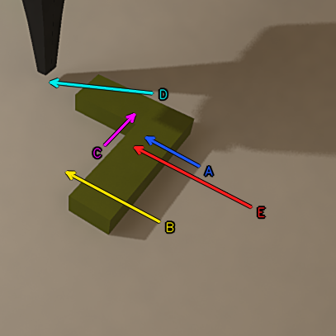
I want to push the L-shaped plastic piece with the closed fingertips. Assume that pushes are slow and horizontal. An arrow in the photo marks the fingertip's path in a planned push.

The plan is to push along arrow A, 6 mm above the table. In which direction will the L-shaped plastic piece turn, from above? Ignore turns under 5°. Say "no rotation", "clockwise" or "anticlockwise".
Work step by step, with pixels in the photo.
The push goes from (198, 166) to (146, 137).
In the photo, it goes mostly left.
The center of mass is at (128, 142).
The push's line passes above the center of mass.
Pushing left, above the center of mass, turns it counterclockwise.
Answer: anticlockwise
